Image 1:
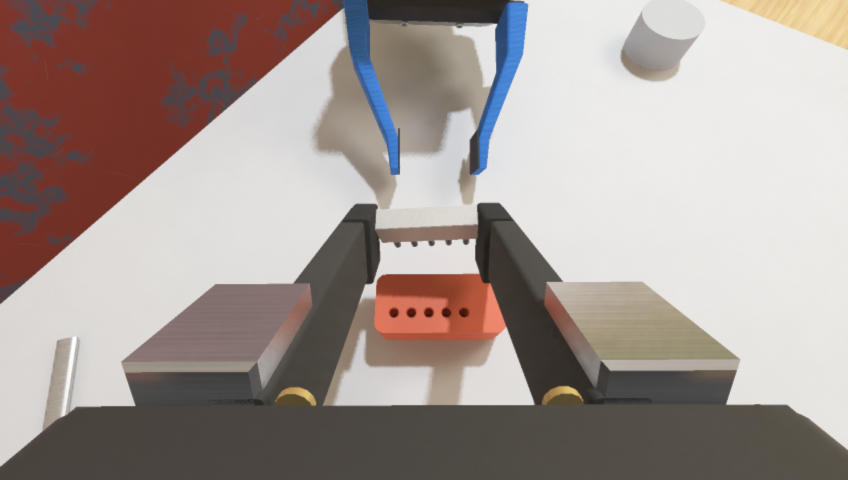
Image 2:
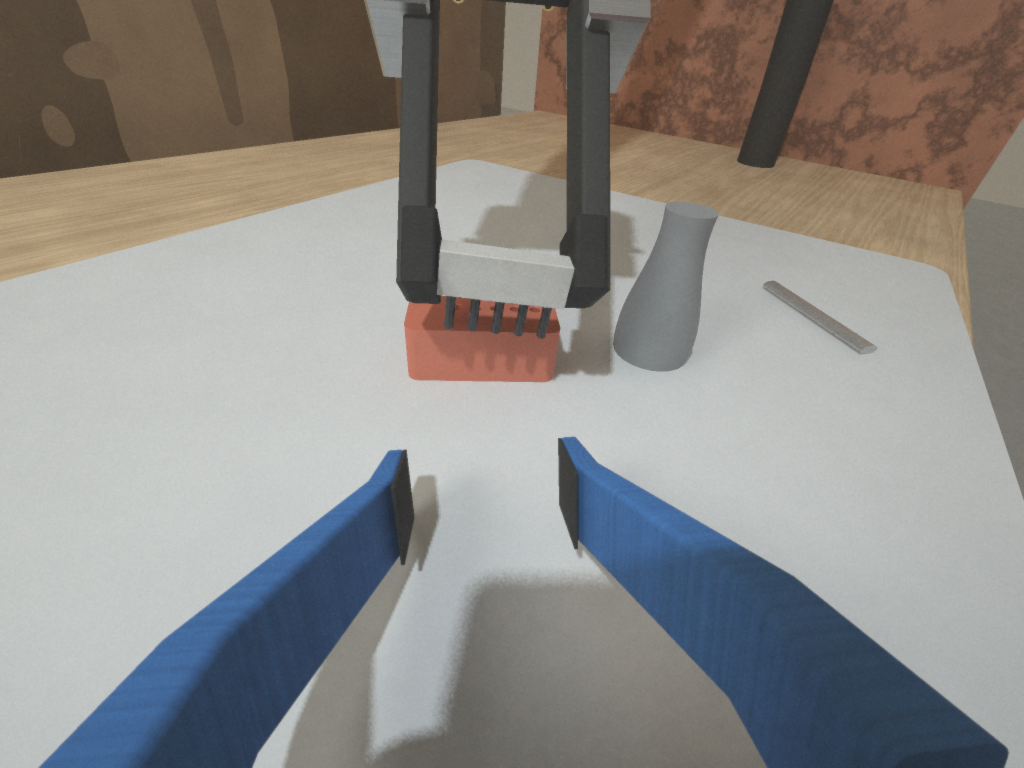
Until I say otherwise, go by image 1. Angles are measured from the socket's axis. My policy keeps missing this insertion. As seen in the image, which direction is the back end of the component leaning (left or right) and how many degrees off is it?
Left, 5 degrees
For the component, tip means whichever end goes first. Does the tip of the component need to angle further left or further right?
Further left
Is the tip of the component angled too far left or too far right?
Too far right
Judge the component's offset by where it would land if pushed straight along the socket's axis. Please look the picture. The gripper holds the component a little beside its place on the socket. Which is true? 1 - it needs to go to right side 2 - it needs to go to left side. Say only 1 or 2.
2
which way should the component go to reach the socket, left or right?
left
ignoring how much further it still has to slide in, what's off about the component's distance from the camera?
it's too far
